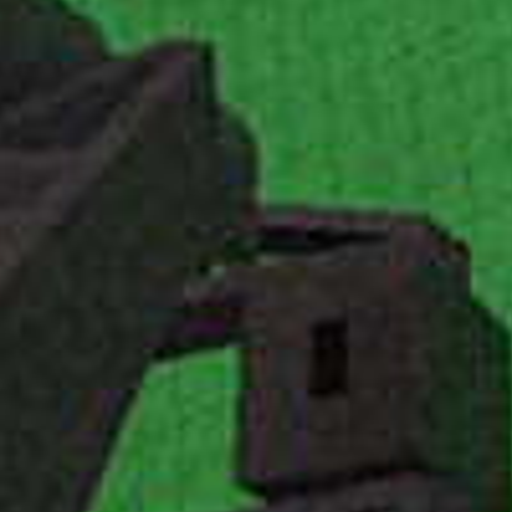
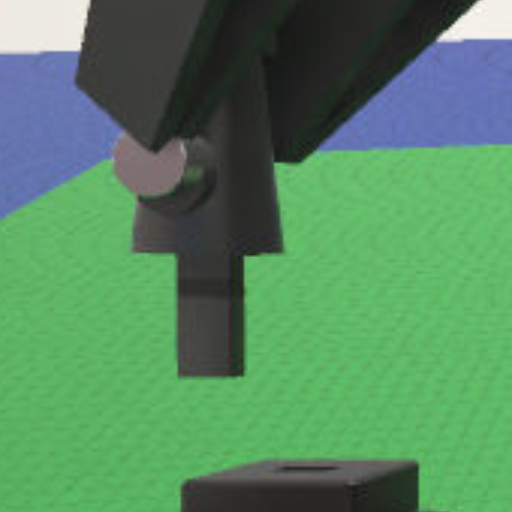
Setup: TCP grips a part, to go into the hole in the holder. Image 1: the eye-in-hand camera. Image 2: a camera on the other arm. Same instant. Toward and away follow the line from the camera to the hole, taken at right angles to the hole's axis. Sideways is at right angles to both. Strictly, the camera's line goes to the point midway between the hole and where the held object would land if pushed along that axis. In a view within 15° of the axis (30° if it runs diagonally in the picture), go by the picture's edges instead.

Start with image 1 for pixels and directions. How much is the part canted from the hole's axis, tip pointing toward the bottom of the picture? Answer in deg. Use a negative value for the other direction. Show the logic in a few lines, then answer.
Tip at (243, 233)
30 mm back along its center line: (16, 89)
If it were straight, that would be at (40, 70)
The difference has a component of 19.9 px toward the bottom of the picture
At about 18.54 px/mm, that's 19.9 / 18.54 = 1.1 mm
Its back end leans asin(1.1 / 30) = 2° that way, so its tip points toward the top of the picture
Answer: -2

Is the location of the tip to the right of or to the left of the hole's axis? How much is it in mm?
left, 4.1 mm

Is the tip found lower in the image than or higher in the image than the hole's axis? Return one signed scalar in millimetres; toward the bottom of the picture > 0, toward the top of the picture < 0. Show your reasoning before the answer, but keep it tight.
Tip at (243, 233), hole at (328, 357)
Gap along the axis ≈ 8.8 mm
Pushed straight in, it lands at (289, 270)
Its miss has a component of 89.5 px toward the top of the picture
Scale that way ≈ 14.97 px/mm
Offset = 89.5 / 14.97 = 6.0 mm
Answer: -6.0

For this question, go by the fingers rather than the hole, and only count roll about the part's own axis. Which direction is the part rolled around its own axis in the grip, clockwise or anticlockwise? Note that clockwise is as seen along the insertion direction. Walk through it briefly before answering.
Across its tip, its midline runs from (243, 269) to (243, 198)
Square in the fingers, that would run from (235, 270) to (252, 197)
So it's rolled about 13° anticlockwise
Answer: anticlockwise

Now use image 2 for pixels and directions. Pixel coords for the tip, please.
(211, 376)

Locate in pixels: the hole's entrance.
(306, 469)

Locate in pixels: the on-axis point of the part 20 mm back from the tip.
(208, 151)

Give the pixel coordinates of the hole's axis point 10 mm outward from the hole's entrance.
(304, 360)

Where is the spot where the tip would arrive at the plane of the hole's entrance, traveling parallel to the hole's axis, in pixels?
(213, 474)

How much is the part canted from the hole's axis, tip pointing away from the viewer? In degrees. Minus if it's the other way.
+3

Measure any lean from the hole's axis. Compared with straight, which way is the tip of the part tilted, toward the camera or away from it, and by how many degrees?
Away from the camera, 3°
